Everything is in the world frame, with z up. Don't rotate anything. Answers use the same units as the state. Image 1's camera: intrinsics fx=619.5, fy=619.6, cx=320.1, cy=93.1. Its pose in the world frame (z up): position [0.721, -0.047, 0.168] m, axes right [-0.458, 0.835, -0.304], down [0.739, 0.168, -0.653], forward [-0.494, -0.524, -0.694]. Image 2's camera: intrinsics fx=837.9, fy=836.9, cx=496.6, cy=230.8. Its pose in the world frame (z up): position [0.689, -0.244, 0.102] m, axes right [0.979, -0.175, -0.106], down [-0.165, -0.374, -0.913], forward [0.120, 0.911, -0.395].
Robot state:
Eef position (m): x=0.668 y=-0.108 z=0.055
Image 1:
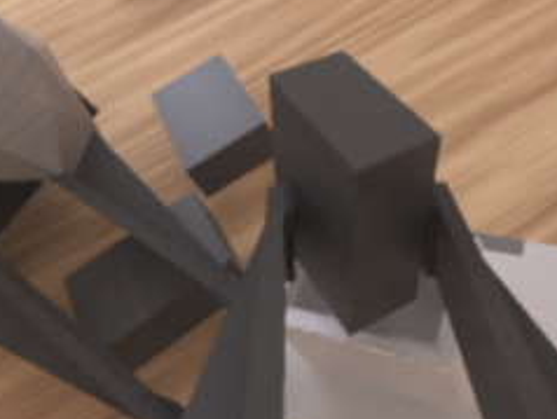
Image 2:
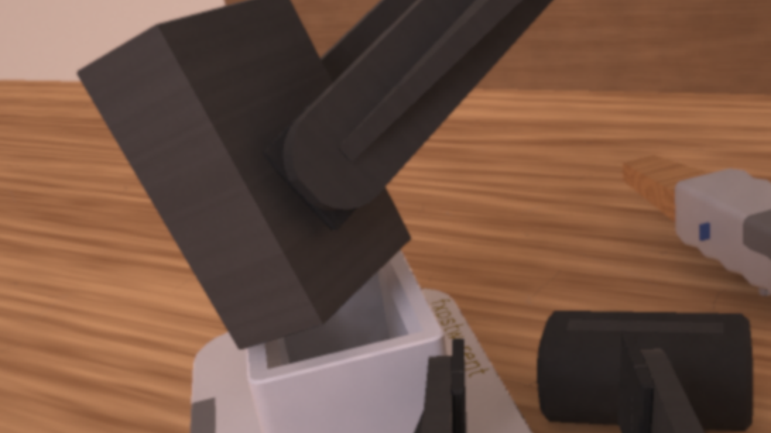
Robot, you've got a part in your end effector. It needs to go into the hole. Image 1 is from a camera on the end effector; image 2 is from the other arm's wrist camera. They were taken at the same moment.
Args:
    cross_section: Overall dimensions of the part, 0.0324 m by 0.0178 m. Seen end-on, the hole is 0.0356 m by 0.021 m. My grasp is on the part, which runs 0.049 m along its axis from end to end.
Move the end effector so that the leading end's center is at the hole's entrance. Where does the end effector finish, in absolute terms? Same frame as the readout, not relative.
x=0.667 y=-0.102 z=0.051
